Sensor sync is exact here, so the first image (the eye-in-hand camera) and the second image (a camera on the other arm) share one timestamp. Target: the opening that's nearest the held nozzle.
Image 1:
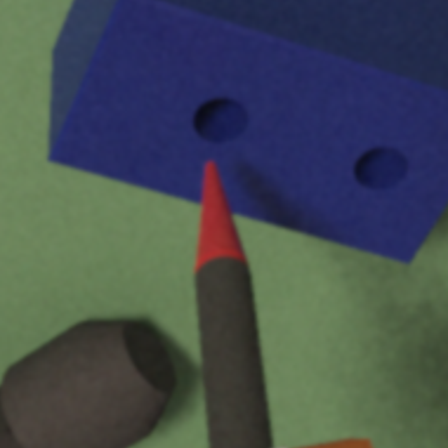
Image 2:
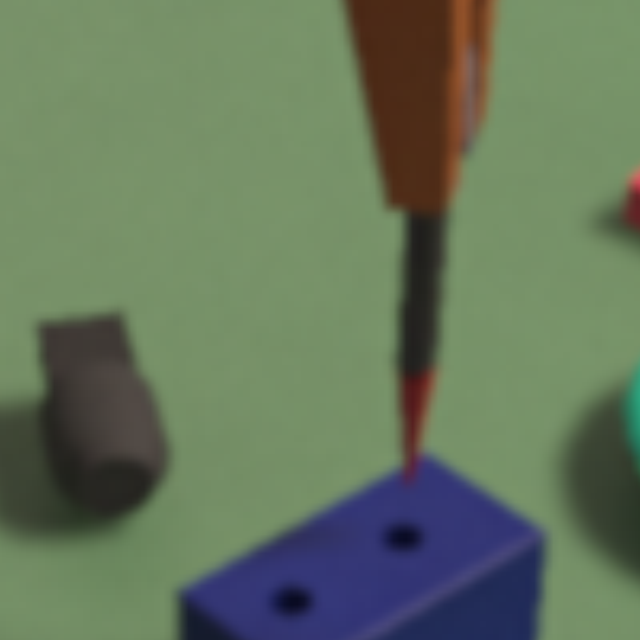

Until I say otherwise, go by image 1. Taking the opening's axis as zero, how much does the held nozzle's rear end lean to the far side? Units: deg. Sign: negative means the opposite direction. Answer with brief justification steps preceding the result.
Tip at [210, 165]
30 mm back along its center line: [233, 371]
If it were straight, that would be at [230, 380]
The difference has a component of 8.8 px to the near side
At about 8.33 px/mm, that's 8.8 / 8.33 = 1.1 mm
Its rear end leans asin(1.1 / 30) = 2° that way, so its tip points to the far side
Answer: -2
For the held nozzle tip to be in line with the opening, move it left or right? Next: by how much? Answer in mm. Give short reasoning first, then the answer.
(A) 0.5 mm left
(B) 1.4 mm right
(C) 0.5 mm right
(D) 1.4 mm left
Tip at [210, 165], opening at [220, 120]
Gap along the axis ≈ 7.5 mm
Pushed straight in, it lands at [207, 121]
Its miss has a component of 13.7 px left
Scale that way ≈ 9.67 px/mm
Offset = 13.7 / 9.67 = 1.4 mm
Answer: B
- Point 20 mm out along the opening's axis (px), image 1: [233, 246]
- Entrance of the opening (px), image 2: [402, 537]
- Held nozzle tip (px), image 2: [408, 482]
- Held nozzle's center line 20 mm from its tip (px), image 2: [417, 346]
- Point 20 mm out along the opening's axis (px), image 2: [406, 404]
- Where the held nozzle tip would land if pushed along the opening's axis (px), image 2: [406, 531]
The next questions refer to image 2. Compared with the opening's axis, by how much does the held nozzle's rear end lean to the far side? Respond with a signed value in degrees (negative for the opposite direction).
-1
